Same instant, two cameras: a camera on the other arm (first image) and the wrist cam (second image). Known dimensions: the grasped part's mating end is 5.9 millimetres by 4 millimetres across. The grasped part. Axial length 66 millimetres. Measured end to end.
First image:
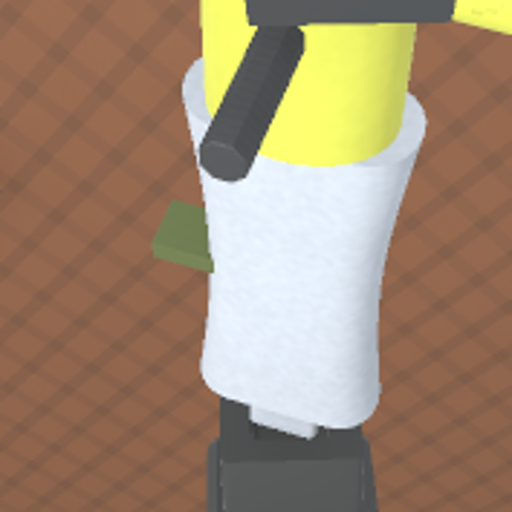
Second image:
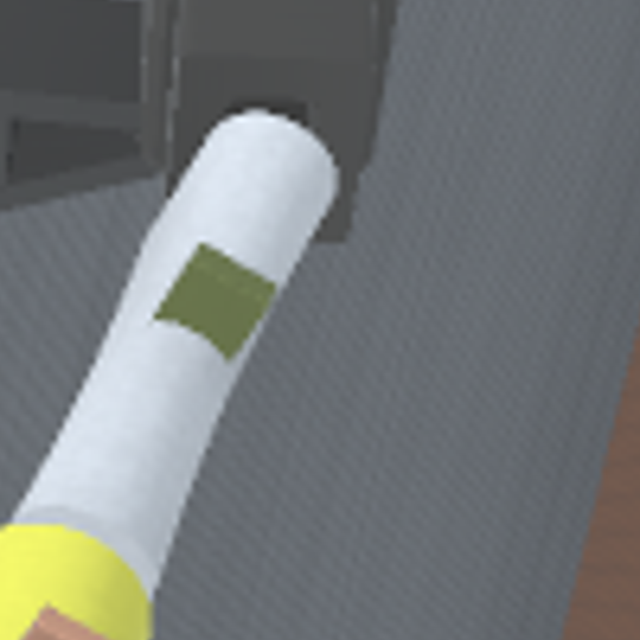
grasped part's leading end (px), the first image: (288, 412)
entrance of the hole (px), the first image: (290, 420)
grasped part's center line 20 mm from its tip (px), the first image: (296, 258)
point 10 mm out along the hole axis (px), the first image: (289, 325)
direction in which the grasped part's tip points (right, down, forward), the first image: [-0.03, 0.42, 0.90]
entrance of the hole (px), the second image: (266, 151)
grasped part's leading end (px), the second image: (265, 160)
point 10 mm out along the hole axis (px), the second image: (267, 275)
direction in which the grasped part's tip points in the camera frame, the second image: [0.36, -0.74, 0.57]
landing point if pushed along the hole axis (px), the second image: (265, 149)
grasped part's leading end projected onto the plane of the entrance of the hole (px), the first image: (288, 421)

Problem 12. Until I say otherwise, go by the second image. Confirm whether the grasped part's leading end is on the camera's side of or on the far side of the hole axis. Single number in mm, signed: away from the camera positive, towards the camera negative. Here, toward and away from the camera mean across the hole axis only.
-0.2

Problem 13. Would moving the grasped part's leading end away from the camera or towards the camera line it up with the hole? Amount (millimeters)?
0.2 mm away

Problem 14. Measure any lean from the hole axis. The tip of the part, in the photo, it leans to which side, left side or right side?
right

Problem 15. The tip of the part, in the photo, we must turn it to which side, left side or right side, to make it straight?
left

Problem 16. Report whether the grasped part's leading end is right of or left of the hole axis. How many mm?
0.1 mm left

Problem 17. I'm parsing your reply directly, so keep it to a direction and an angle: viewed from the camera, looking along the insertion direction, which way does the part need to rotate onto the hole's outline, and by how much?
counterclockwise 20°

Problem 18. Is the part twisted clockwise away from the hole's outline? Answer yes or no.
Yes

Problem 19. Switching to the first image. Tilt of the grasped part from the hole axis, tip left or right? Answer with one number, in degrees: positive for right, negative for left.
-2

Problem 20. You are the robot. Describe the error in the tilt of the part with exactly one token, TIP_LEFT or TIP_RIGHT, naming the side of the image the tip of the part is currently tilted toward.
TIP_LEFT
